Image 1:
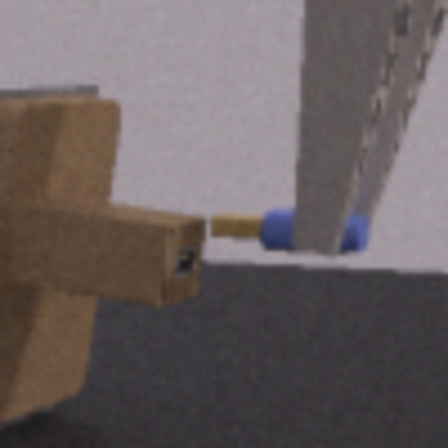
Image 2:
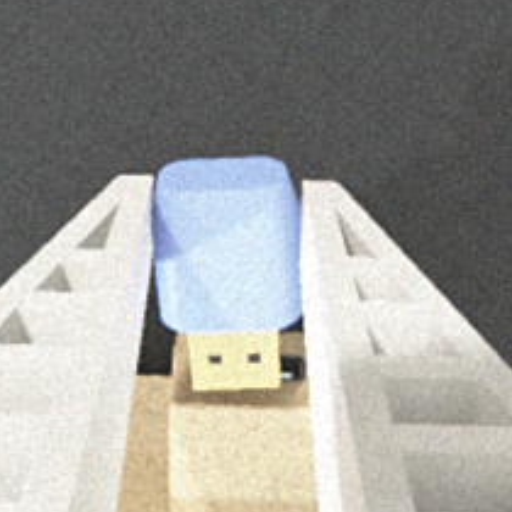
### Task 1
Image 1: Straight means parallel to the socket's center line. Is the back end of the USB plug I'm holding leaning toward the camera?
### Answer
No.

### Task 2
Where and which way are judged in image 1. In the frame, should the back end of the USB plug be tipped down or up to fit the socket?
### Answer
down

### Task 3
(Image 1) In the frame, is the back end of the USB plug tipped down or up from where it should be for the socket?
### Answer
up

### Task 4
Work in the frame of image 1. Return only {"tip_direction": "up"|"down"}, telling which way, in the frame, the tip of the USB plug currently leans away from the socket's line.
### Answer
{"tip_direction": "down"}

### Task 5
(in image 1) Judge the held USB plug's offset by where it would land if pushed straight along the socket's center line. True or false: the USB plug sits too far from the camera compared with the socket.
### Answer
True

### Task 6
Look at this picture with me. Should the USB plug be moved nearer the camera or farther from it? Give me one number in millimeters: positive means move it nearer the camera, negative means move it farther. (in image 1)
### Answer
+2 mm

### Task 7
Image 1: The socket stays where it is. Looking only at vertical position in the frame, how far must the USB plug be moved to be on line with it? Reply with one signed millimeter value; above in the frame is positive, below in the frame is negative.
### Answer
-9 mm

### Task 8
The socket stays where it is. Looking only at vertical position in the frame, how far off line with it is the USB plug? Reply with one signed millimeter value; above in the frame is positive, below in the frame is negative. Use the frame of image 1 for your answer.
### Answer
+9 mm
